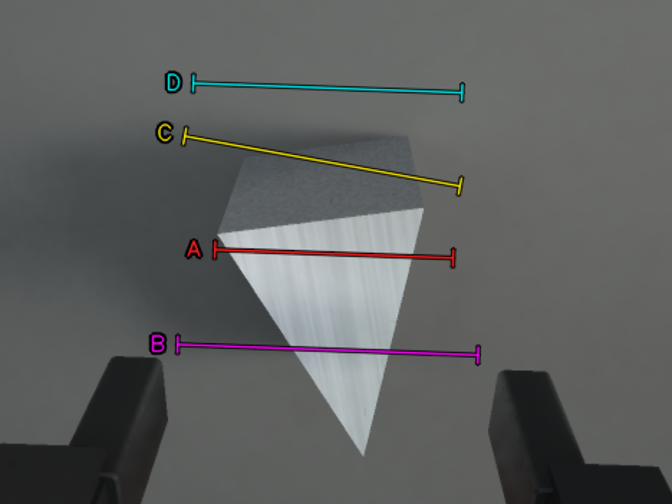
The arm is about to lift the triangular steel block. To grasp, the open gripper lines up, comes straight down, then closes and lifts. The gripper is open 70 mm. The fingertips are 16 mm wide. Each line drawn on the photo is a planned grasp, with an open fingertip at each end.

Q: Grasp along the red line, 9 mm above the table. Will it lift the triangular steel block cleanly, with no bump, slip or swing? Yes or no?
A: Yes
